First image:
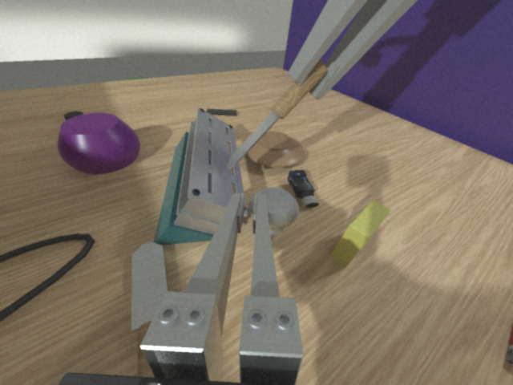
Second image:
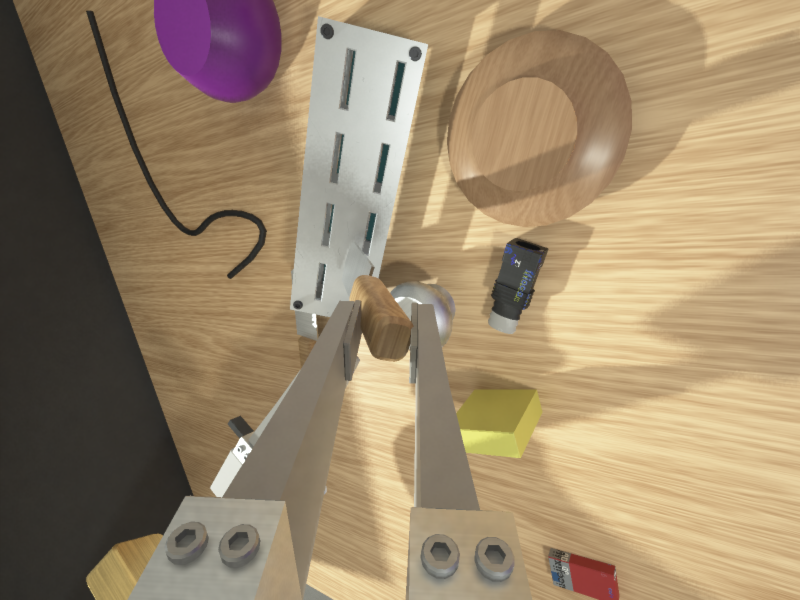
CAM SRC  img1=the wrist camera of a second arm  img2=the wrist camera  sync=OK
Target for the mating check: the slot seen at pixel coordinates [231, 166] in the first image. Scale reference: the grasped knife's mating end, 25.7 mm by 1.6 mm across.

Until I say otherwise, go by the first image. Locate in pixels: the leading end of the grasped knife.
(227, 166)
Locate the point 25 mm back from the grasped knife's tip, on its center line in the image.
(243, 149)
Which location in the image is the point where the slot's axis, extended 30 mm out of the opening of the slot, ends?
(246, 146)
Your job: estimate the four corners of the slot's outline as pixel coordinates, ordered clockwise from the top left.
(229, 158), (232, 159), (234, 174), (231, 173)
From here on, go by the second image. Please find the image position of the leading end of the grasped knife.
(346, 258)
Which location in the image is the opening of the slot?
(369, 234)
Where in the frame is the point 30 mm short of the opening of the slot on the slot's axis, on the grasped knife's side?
(364, 253)
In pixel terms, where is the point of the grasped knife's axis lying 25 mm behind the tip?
(352, 268)
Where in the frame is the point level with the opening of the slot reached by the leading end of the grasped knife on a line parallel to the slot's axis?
(348, 254)
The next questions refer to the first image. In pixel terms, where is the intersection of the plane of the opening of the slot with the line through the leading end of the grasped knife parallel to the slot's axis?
(224, 171)
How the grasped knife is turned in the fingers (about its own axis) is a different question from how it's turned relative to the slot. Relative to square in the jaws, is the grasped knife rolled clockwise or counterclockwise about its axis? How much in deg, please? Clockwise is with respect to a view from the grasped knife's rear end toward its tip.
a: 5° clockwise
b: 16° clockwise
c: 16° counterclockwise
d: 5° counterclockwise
b
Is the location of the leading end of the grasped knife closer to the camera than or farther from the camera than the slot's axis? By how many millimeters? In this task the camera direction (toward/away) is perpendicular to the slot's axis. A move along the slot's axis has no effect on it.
19.3 mm closer
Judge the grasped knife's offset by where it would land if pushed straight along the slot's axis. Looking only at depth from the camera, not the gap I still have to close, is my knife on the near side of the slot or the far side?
It's on the near side.
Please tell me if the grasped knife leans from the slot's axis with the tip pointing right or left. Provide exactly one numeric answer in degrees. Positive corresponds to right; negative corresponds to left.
-7
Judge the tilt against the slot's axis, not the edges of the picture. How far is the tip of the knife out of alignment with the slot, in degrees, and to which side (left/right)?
7 degrees, left
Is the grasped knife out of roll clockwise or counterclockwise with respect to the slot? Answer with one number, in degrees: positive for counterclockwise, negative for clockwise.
-7
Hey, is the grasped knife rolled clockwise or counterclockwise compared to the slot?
Clockwise
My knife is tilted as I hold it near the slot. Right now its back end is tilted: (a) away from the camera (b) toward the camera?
a
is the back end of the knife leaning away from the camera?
yes
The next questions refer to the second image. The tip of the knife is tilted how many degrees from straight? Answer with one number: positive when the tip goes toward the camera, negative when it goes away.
-15°
